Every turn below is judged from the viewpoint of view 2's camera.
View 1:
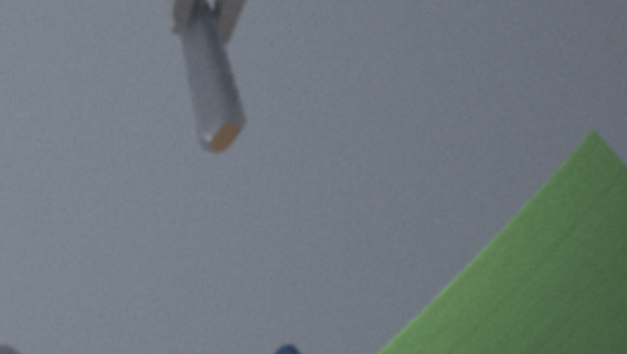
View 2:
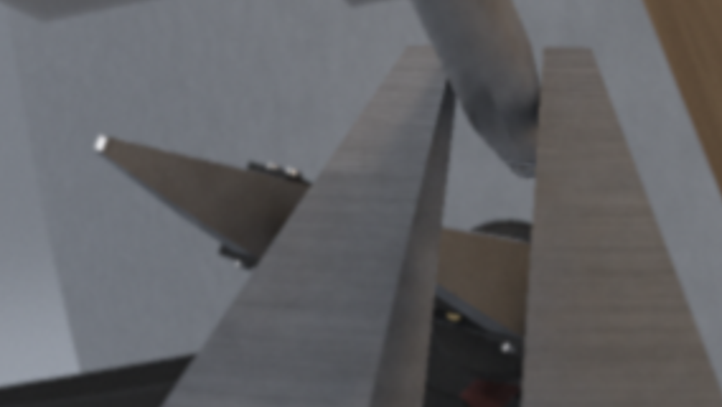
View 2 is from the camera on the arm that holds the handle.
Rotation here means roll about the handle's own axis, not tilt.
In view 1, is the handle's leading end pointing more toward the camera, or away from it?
Toward
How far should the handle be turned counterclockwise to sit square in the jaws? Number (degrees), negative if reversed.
-13.4
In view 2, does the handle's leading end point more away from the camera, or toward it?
Away
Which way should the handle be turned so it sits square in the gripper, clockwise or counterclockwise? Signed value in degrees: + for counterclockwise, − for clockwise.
-13.4
